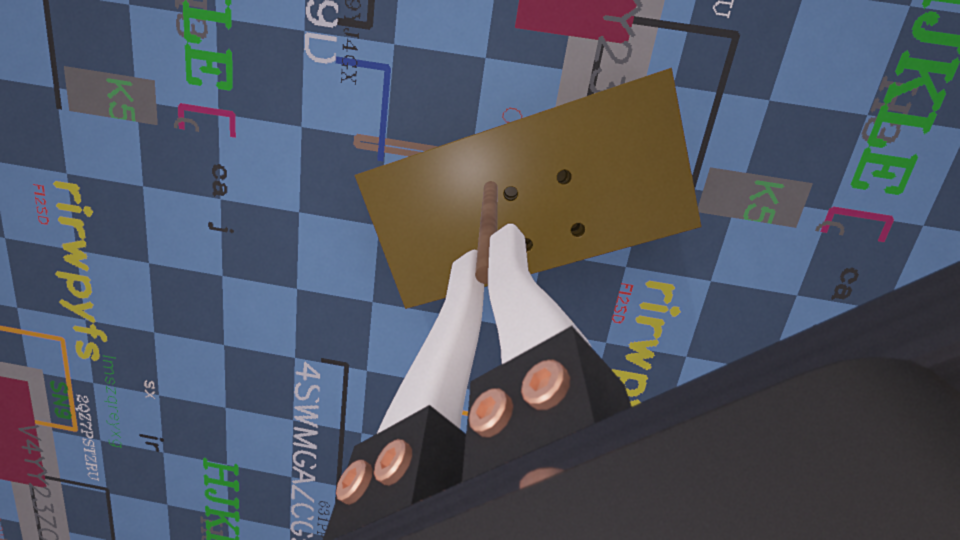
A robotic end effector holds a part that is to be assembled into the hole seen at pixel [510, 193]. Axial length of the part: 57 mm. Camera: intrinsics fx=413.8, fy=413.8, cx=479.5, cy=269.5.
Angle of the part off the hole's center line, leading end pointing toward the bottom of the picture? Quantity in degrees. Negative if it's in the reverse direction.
-16
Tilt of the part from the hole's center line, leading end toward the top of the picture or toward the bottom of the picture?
Up
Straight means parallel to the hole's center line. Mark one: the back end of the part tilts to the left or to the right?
right
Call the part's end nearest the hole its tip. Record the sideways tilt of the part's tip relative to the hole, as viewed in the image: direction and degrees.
Left, 2°
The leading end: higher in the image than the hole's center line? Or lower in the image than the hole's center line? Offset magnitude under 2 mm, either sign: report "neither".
Higher
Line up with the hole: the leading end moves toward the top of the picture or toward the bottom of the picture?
Down
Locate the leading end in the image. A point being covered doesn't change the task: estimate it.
[490, 188]
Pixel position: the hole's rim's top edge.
[510, 186]
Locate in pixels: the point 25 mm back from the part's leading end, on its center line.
[489, 217]
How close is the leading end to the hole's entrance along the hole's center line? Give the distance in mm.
Hard to tell from nearly end-on: about 9 to 27 mm. A side view would settle it.
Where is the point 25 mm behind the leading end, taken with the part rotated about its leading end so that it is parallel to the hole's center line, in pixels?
[485, 194]
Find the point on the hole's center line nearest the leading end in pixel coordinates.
[509, 200]
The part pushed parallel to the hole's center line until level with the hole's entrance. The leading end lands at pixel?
[494, 183]
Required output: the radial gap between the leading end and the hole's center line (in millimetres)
8.0
